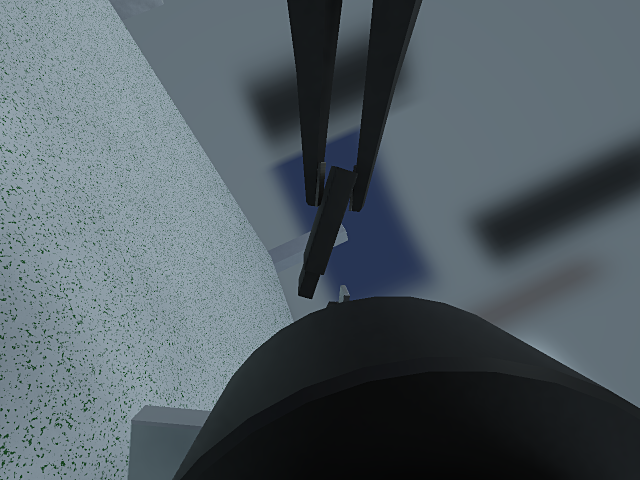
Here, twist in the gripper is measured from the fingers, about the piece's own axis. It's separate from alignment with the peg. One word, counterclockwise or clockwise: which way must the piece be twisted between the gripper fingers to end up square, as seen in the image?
clockwise
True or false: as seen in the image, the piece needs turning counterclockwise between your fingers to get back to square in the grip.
False
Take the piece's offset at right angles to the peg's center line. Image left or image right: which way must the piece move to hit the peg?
Image right
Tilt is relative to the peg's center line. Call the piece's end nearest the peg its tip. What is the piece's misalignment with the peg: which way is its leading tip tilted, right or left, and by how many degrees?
Left, 12.0 degrees
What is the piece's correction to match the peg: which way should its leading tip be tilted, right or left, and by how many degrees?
Right, 12.0 degrees
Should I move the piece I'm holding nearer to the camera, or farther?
I should move it farther.
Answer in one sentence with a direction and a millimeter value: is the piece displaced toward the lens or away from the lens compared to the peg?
It is displaced 15 mm toward the lens.
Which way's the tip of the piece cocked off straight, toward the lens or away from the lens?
Away
